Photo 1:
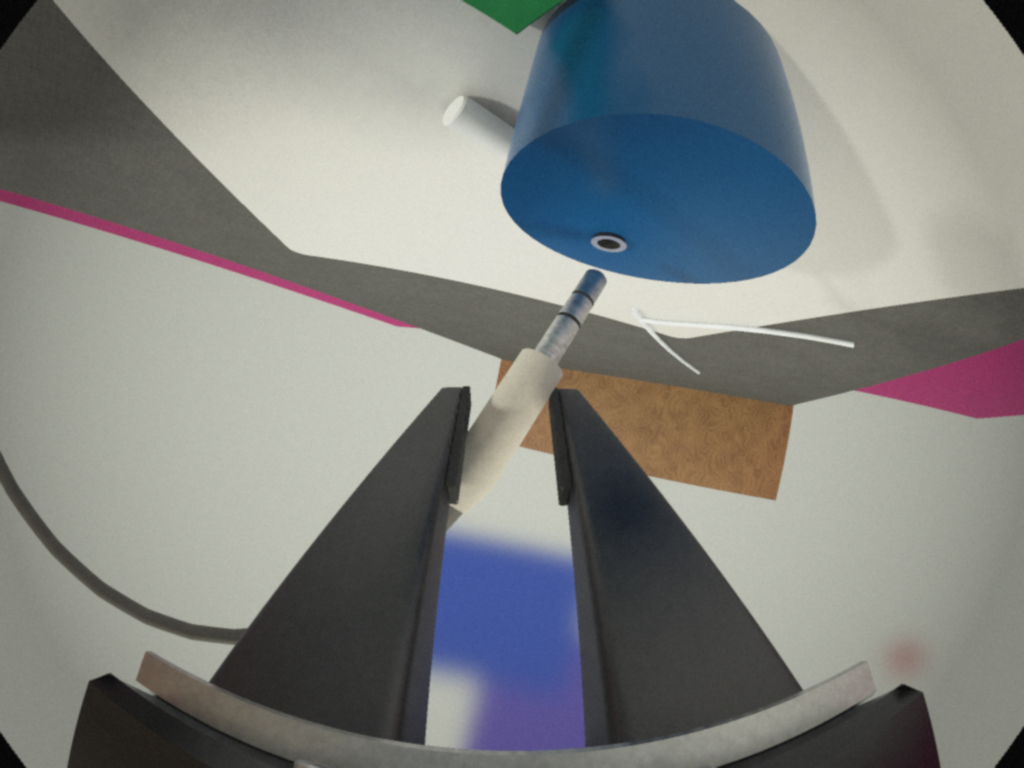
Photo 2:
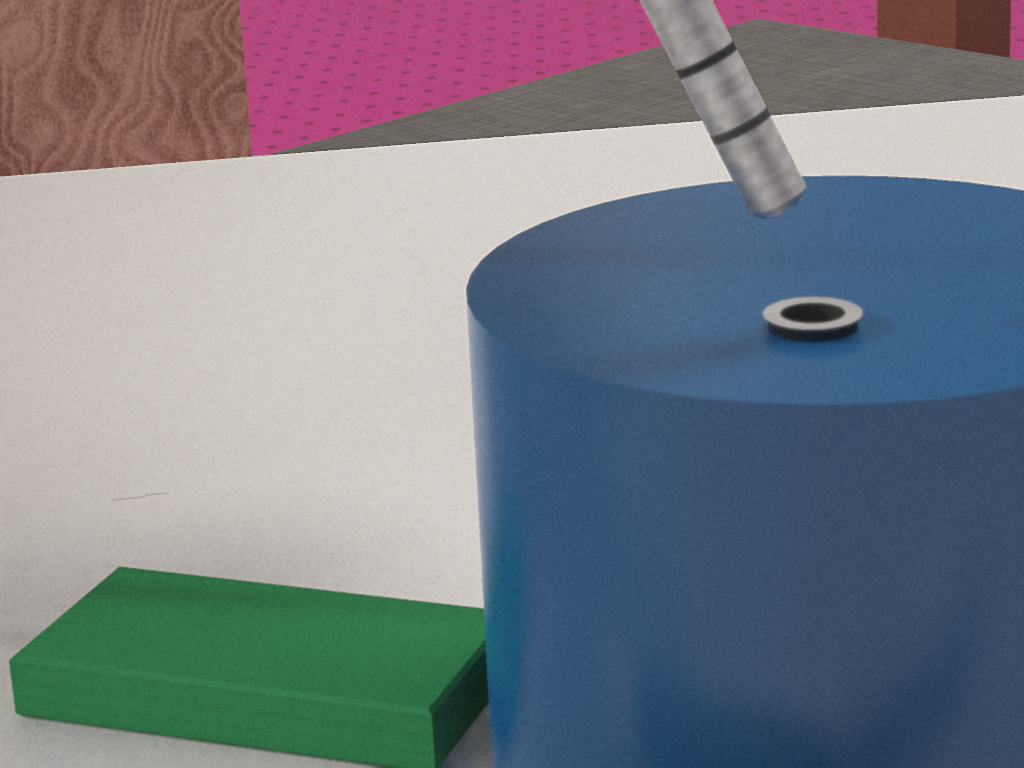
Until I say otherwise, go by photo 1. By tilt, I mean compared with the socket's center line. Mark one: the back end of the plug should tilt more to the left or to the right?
right
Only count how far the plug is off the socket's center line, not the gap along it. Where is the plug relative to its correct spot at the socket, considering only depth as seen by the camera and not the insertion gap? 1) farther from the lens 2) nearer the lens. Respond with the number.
2
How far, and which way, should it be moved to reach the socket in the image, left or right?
2 mm right
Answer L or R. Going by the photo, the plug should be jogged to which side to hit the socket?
R
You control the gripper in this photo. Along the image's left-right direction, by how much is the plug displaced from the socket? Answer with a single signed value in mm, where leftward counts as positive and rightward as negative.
+2 mm
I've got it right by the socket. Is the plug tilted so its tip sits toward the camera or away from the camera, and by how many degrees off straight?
Tip away from the camera, 19°
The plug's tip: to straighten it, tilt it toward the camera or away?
Toward, by 19°.
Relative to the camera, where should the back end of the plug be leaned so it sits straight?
Away from the camera
